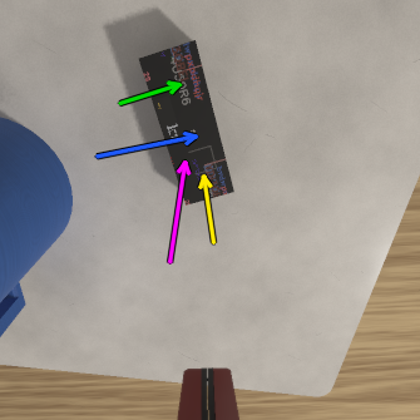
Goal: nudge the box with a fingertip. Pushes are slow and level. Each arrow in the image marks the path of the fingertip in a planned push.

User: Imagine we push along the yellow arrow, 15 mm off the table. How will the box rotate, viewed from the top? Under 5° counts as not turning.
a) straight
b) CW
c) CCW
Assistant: a
